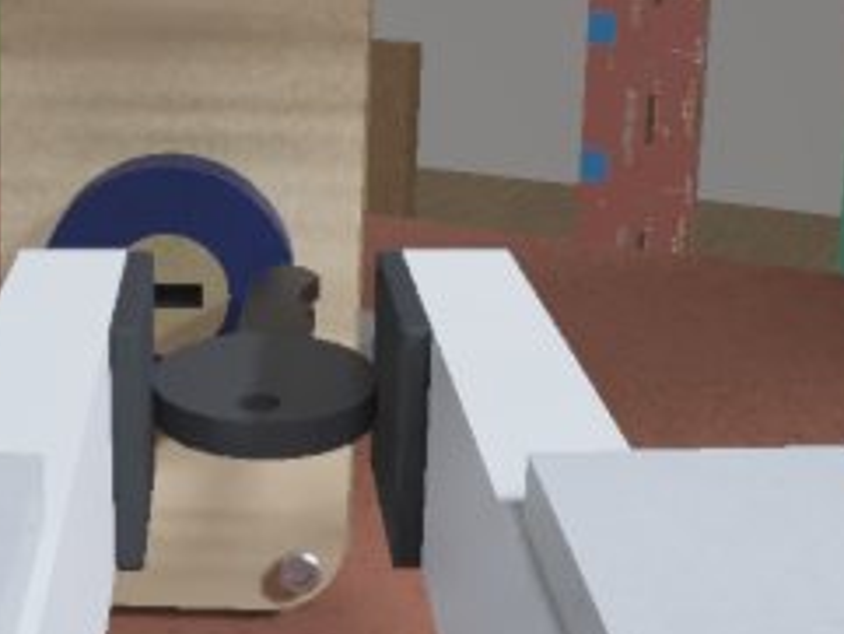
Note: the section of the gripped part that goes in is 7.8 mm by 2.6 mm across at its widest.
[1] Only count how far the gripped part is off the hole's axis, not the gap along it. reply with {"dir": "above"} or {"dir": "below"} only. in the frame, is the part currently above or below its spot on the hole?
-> {"dir": "above"}
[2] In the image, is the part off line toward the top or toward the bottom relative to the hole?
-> Toward the top
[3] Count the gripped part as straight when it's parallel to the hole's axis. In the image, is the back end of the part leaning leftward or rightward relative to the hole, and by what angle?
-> Leftward, 6°
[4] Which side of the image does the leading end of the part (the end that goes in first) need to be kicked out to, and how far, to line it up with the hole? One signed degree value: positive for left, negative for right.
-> 6°
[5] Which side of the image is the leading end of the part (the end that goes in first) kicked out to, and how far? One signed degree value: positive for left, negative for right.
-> -6°
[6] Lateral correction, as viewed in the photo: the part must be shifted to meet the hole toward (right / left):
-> Left
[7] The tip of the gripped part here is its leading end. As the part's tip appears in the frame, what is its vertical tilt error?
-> Tip tilted up
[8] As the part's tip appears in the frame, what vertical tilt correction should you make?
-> Tip tilted down
